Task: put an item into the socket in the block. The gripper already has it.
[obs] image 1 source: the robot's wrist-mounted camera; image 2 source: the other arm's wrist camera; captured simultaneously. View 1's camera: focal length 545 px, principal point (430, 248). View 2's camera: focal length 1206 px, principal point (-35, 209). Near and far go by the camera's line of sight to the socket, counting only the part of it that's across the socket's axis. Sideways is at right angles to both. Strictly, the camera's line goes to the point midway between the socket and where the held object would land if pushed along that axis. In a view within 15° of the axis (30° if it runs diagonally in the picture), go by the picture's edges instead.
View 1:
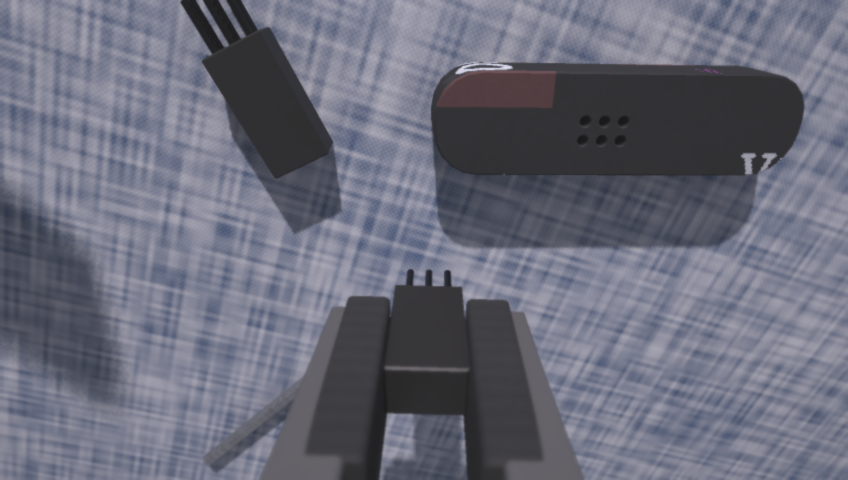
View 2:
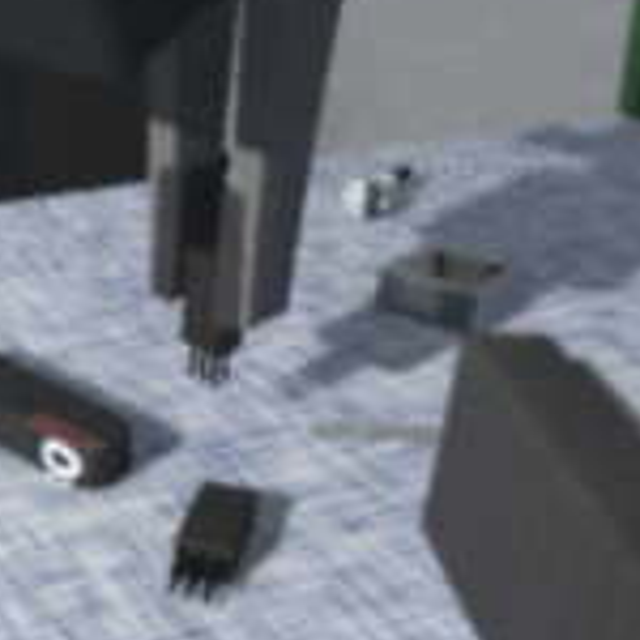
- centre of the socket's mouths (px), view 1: (603, 131)
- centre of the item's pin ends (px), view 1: (428, 280)
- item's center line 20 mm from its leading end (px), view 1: (427, 339)
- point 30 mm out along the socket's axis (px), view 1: (678, 187)
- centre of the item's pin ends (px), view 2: (207, 380)
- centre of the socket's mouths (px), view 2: (29, 390)
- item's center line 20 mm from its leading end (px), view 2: (213, 303)
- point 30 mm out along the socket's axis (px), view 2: (29, 275)
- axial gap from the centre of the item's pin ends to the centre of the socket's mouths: 0.0057 m
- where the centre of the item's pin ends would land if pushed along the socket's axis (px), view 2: (206, 402)
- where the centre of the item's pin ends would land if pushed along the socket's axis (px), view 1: (427, 266)
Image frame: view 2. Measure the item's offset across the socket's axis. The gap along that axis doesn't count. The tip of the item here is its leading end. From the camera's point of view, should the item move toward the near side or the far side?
Toward the far side.
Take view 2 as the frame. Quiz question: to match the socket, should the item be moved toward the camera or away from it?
Away from it
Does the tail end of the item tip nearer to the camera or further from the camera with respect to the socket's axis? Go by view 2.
nearer
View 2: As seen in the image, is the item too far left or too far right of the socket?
Too far right
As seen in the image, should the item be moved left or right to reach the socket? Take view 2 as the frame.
Left
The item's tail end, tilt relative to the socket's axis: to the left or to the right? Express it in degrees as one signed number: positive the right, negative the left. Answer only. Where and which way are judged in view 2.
1.2
